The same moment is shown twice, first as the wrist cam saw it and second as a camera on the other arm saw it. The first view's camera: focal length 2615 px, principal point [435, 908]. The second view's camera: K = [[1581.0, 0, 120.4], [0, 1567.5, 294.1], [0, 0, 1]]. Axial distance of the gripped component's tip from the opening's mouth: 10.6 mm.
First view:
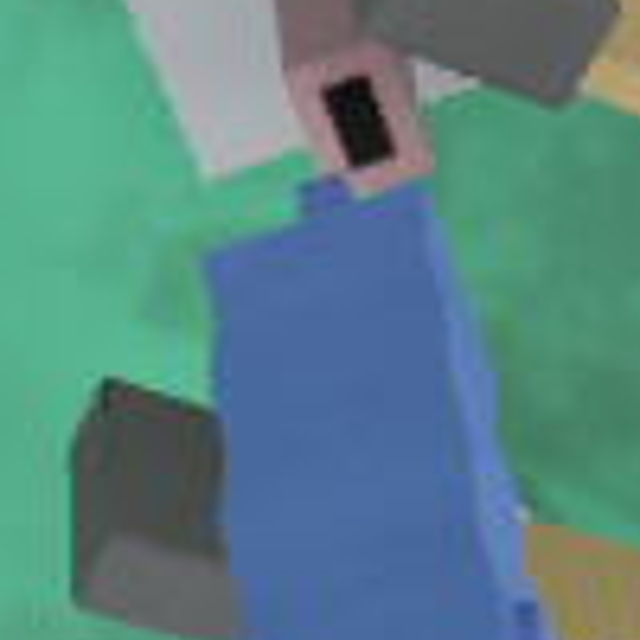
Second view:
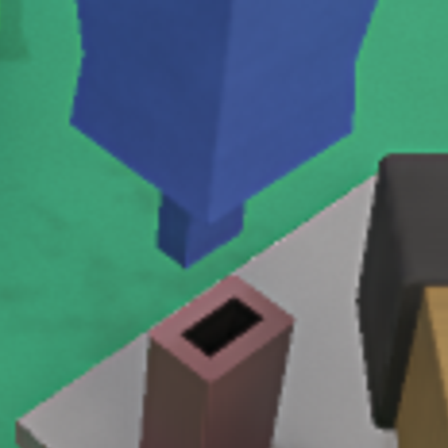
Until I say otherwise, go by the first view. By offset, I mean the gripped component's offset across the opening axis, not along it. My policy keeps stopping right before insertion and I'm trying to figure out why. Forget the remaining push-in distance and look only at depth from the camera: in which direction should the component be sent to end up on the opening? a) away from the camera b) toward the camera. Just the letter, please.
b

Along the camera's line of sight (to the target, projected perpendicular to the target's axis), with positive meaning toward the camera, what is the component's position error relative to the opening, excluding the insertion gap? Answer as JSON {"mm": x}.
{"mm": -1.8}

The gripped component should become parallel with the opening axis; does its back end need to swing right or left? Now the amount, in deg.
0°

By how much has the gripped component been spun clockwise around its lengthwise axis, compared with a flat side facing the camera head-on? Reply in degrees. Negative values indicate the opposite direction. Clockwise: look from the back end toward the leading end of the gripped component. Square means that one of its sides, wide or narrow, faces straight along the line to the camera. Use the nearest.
-12
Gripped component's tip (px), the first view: [334, 216]
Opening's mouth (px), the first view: [358, 122]
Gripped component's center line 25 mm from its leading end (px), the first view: [361, 396]
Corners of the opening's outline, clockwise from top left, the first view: [317, 89], [367, 71], [399, 155], [350, 172]
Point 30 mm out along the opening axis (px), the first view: [392, 327]
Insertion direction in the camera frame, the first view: [-0.11, -0.72, 0.68]
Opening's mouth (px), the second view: [222, 326]
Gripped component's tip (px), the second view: [199, 241]
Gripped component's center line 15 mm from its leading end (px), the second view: [212, 125]
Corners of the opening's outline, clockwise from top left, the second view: [178, 334], [234, 295], [265, 318], [209, 358]
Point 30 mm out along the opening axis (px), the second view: [252, 101]
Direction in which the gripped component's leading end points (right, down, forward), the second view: [-0.04, 0.69, 0.73]
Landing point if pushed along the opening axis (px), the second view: [190, 313]
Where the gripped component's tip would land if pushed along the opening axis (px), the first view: [324, 147]
